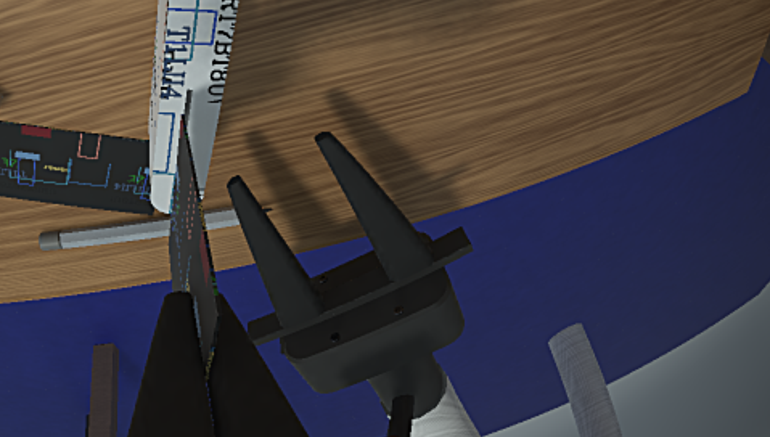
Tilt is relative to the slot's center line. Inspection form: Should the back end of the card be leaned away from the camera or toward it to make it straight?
The back end should be leaned 13.7° away from the camera.
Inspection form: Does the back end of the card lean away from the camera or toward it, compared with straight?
The back end leans 13.7° toward the camera.
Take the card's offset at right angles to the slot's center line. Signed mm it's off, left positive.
3 mm
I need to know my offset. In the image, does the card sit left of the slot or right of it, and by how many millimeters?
Left of it, 3 mm
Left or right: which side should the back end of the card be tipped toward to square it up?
Left
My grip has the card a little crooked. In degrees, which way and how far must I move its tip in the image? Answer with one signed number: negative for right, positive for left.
-2.4°
